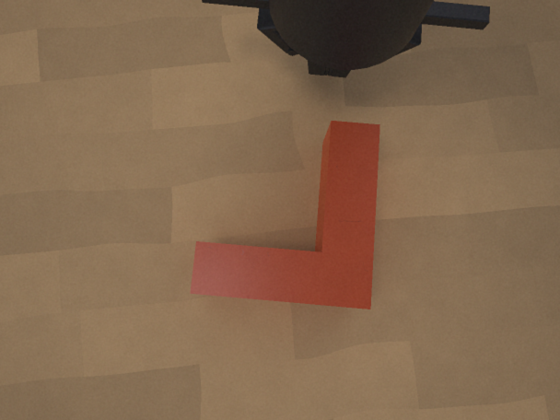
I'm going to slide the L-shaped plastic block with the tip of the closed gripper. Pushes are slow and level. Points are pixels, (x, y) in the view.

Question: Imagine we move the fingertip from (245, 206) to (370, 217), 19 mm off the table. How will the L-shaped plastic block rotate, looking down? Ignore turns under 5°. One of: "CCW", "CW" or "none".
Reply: CW
